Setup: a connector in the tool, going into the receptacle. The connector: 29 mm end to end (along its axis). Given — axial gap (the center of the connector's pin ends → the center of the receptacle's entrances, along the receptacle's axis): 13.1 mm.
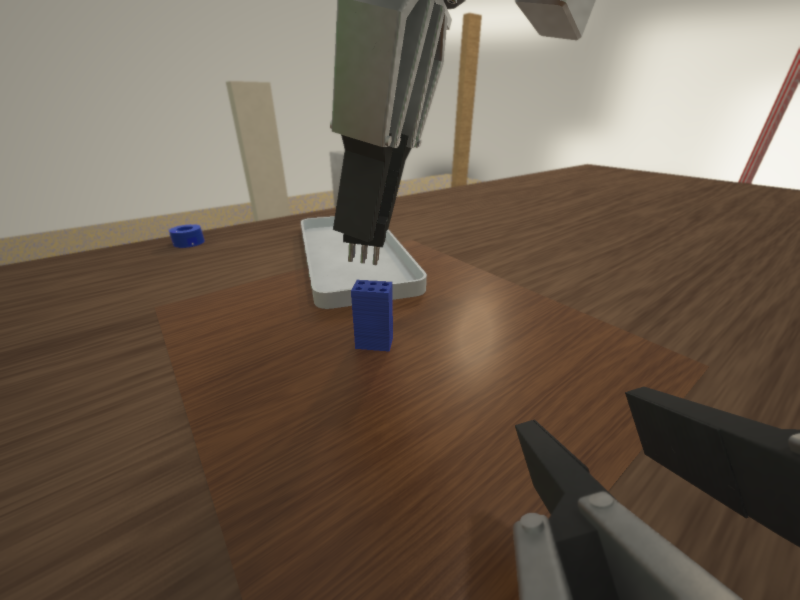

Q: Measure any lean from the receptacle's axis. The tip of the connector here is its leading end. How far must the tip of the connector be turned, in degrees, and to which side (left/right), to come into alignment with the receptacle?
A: 6.6 degrees, right
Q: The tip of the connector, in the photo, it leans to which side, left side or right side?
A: left
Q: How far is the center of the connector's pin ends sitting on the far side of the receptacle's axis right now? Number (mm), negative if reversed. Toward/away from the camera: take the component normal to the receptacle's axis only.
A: 12
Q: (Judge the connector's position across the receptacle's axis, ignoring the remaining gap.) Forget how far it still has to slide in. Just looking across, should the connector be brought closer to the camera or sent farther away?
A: closer
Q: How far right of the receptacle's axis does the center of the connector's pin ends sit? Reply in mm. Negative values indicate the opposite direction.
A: -5
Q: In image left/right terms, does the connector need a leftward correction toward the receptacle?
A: No
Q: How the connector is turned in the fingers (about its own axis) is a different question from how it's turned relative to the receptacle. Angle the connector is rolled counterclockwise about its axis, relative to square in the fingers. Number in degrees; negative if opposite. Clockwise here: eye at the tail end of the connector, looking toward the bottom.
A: 13.2
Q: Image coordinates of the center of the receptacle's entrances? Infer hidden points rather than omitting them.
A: [372, 286]
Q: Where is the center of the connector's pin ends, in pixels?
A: [363, 260]
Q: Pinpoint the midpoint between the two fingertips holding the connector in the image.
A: [362, 229]
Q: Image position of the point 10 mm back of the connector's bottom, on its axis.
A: [364, 246]
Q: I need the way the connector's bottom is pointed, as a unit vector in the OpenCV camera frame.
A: [-0.11, 0.88, 0.46]
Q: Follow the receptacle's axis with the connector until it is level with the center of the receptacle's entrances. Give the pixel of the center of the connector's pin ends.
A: [364, 278]
